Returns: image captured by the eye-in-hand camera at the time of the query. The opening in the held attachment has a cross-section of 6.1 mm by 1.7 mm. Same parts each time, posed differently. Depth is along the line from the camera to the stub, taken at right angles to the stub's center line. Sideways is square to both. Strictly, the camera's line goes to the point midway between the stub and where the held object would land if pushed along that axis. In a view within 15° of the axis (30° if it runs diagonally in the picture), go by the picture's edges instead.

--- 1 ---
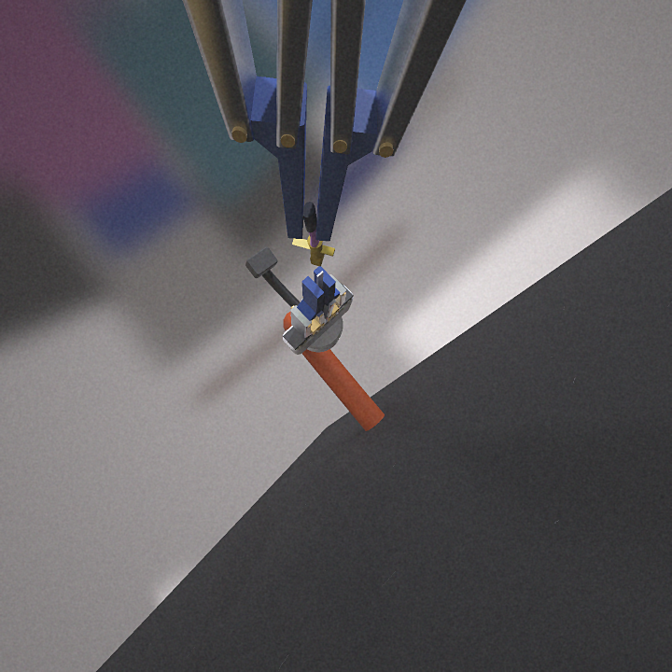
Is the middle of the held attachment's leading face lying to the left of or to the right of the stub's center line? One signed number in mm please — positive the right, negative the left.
-1

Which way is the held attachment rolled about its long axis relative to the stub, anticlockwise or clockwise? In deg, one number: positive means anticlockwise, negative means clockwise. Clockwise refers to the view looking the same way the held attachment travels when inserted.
30

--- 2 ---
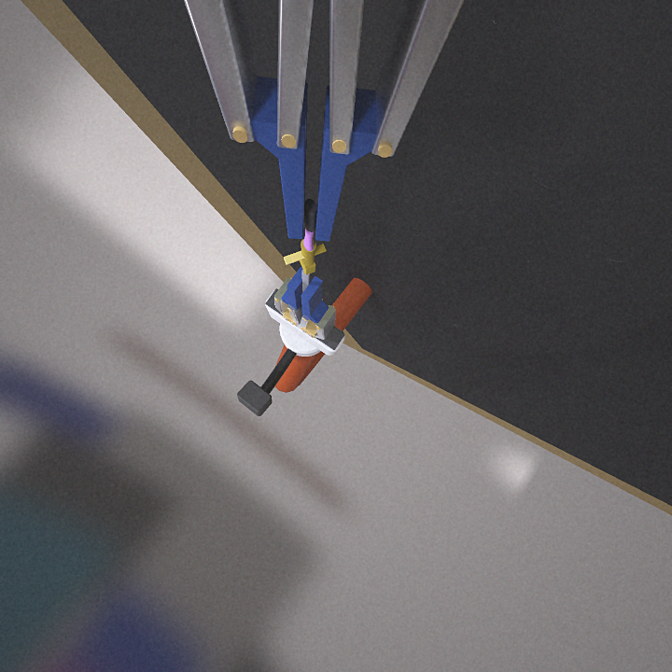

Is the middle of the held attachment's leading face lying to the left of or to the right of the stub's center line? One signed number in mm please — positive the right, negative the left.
1

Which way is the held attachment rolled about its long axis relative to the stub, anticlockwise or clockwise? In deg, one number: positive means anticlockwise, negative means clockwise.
-33

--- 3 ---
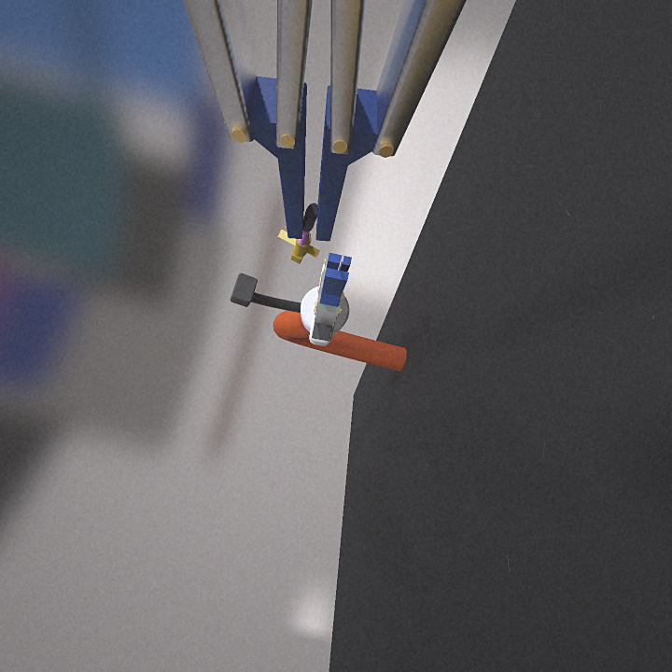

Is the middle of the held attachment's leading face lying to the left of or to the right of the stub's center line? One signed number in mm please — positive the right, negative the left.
-30

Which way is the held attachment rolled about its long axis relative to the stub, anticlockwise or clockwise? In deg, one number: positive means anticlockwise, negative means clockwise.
-15

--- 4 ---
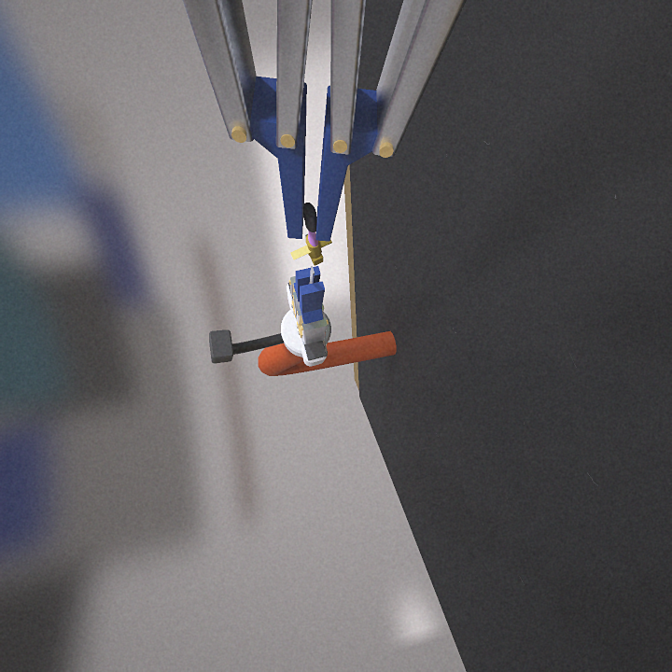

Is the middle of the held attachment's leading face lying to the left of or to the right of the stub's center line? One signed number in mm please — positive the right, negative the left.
1

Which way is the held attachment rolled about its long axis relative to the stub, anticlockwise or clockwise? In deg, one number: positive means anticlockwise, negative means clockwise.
11

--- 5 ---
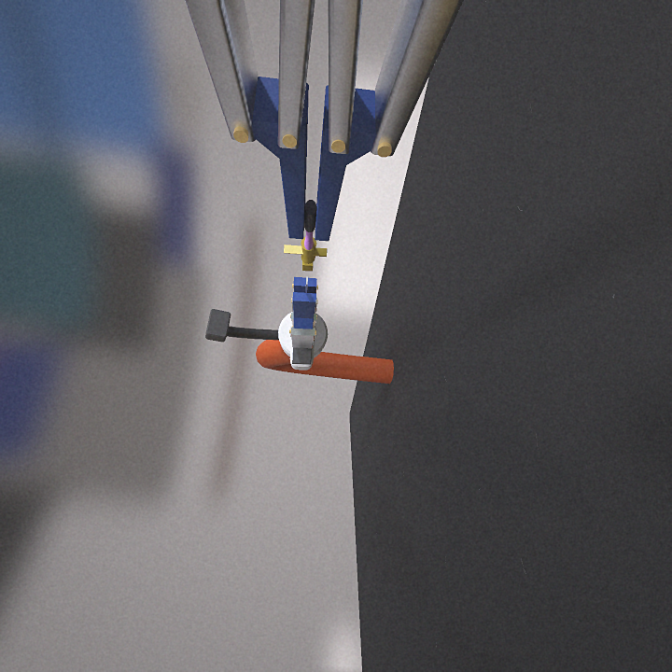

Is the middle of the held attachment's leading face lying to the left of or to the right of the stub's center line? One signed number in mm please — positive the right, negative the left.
0

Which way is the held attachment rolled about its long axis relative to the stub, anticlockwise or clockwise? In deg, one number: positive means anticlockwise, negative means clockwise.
0

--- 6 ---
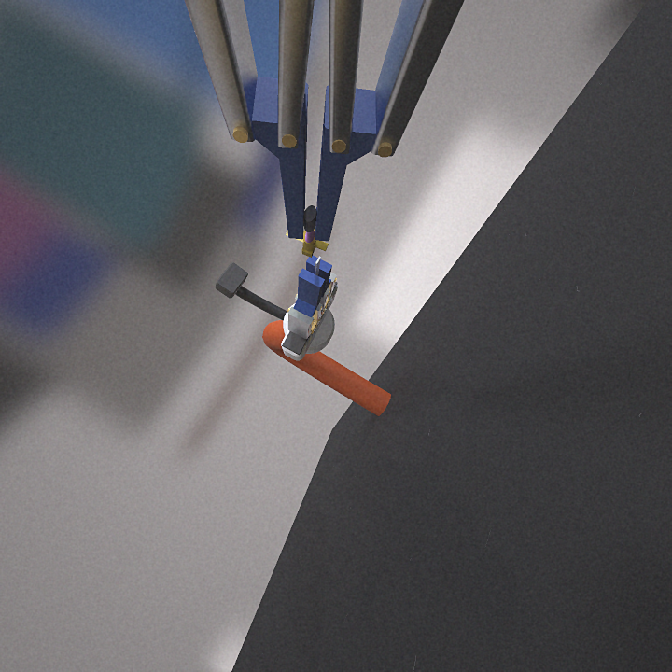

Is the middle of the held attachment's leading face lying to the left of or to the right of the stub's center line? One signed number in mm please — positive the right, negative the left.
-6

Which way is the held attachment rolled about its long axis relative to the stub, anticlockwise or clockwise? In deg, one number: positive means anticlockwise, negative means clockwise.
7

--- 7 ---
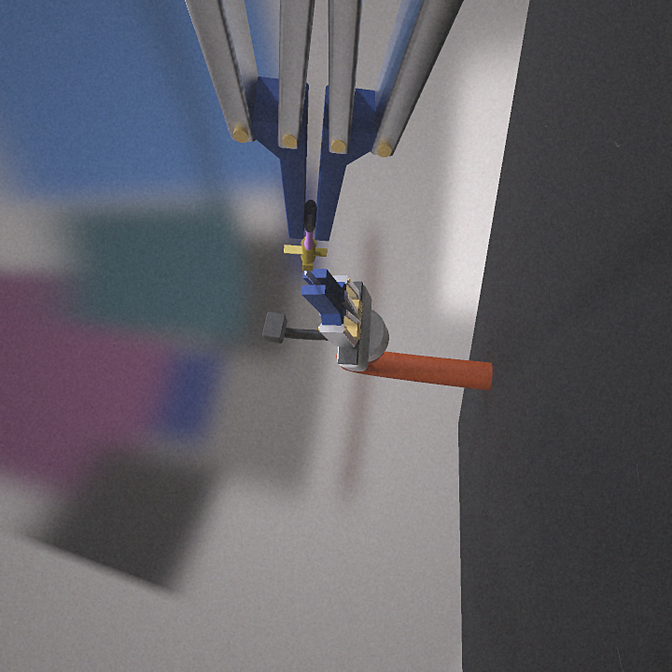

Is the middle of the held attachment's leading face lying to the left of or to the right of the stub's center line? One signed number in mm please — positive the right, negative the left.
4

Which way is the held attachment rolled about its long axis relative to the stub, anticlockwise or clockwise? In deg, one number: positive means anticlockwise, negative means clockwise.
2

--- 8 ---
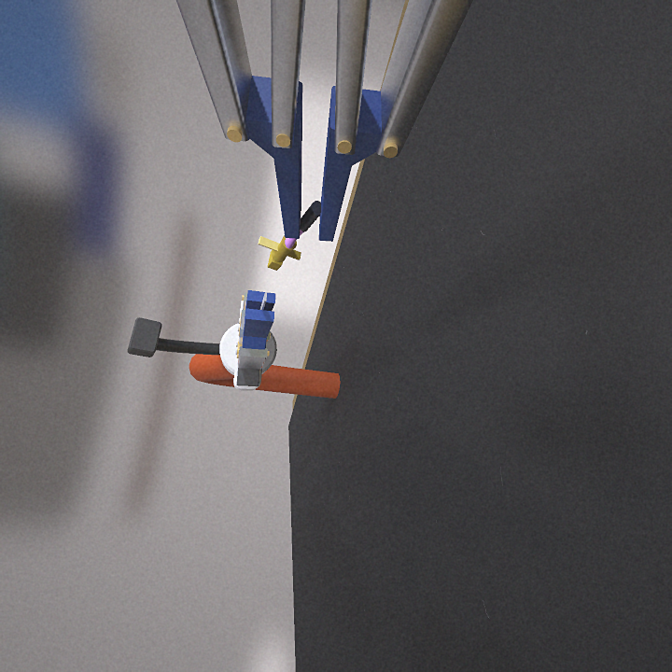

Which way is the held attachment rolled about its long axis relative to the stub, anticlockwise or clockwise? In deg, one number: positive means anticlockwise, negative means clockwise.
-7
